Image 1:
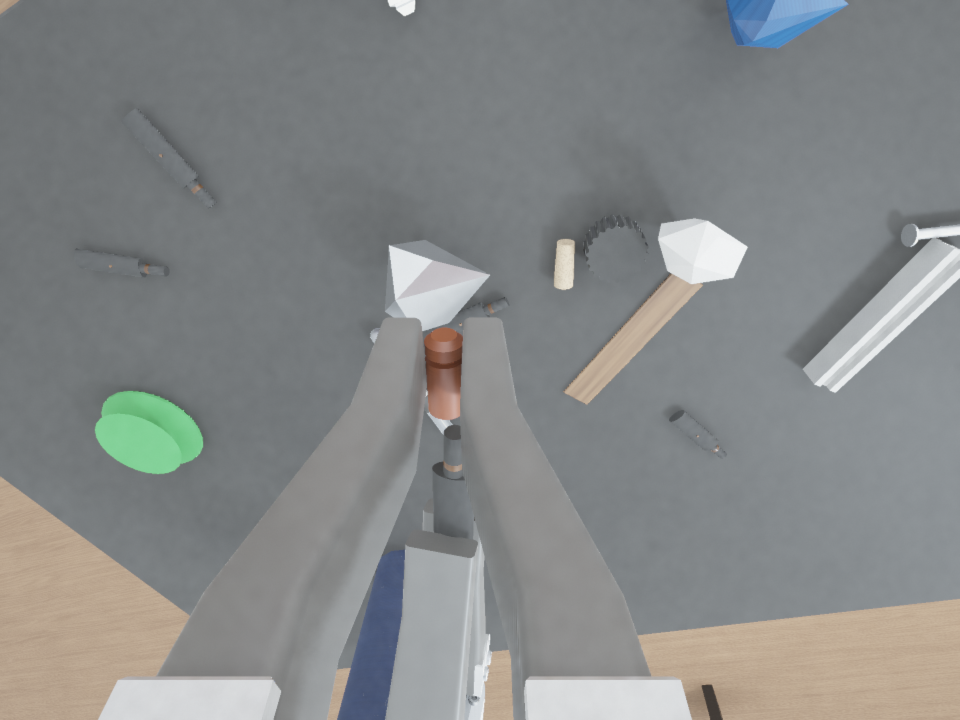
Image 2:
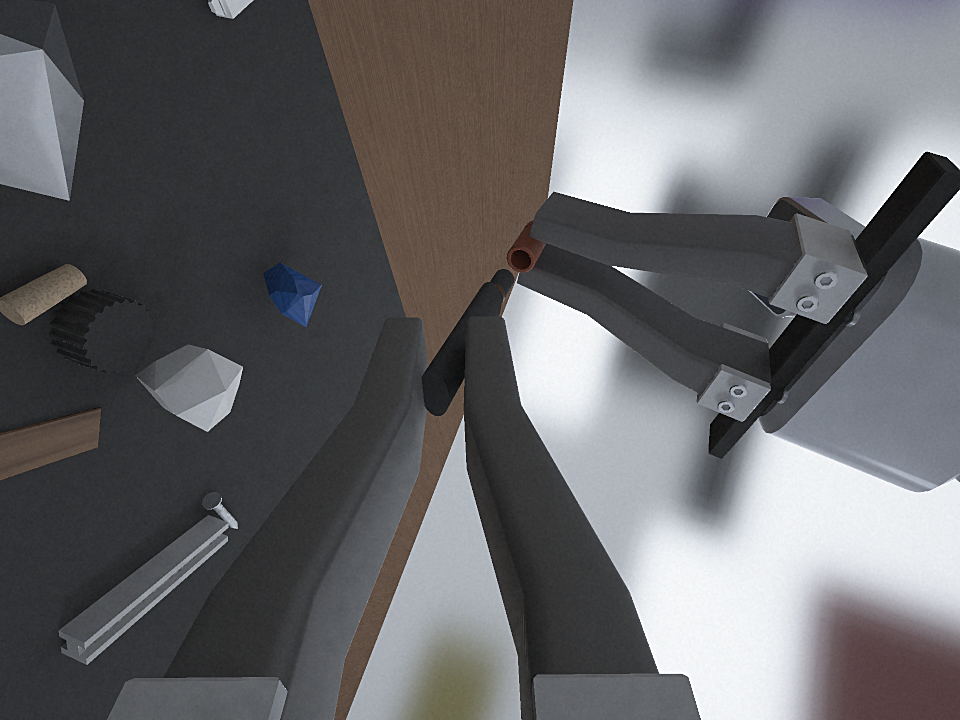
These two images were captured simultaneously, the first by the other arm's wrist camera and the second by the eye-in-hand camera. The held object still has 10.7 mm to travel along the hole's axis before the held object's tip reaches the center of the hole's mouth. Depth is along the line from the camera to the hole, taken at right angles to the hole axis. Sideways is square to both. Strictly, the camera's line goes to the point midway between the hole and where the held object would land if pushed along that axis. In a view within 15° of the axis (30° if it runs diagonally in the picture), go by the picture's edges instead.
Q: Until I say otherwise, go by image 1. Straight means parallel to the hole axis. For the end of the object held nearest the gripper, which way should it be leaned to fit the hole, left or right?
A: right

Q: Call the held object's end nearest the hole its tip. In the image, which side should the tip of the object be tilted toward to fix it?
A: Left
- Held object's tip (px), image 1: (454,432)
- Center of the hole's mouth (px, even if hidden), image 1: (446,408)
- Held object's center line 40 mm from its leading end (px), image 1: (453,519)
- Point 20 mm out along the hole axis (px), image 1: (448,458)
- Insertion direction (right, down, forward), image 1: [0.01, -0.80, -0.59]
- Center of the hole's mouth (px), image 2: (520,259)
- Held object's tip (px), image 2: (504,277)
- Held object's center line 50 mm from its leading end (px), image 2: (448,370)
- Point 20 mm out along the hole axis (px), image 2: (502,289)
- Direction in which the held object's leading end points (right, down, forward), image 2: [0.31, -0.58, 0.75]
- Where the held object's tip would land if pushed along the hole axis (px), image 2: (514,262)
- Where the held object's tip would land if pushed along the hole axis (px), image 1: (453,404)

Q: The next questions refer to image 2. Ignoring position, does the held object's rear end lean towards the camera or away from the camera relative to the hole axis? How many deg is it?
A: Towards, 2°

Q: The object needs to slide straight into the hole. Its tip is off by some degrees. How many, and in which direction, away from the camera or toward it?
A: 2 degrees, away from the camera.
